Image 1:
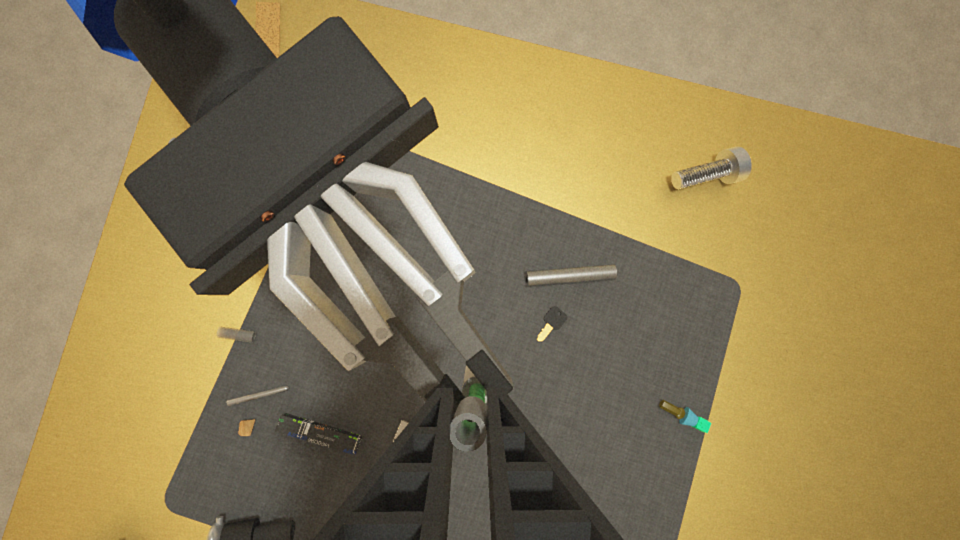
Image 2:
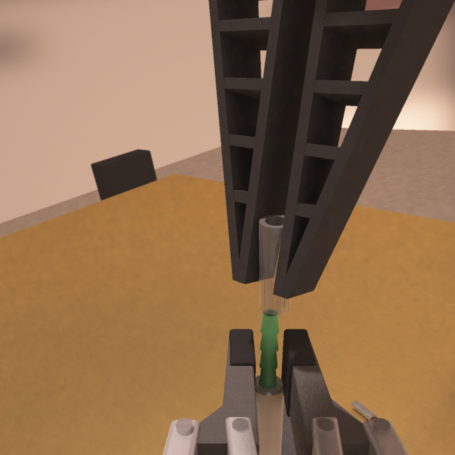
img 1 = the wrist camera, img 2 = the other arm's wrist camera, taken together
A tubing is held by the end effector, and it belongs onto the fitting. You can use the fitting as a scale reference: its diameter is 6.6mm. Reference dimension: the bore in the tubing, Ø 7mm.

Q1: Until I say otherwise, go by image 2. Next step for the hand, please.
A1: Tilt the tubing's tail end 4.5° away from the viewer, pivoting on its leading end. Shift the tubing 0.1 cm to the left and 0.1 cm away from the viewer. Then push it straight on.
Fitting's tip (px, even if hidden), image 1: (476, 409)
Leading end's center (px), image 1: (472, 411)
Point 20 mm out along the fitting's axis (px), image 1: (476, 425)
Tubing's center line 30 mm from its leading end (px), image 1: (467, 430)
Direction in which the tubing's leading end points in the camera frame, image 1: [0.03, 0.11, 0.99]
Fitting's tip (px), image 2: (270, 312)
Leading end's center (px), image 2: (274, 306)
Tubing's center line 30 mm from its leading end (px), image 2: (276, 226)
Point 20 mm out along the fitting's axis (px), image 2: (272, 260)
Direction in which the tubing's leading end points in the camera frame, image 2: [0.03, 0.91, 0.42]
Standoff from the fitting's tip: 0.3 cm
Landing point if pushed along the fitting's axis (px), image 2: (274, 314)
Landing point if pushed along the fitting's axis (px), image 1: (472, 409)
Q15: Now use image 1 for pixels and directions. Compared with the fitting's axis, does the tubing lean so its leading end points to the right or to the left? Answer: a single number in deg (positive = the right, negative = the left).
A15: 1.6
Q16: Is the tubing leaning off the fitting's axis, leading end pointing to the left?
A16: No
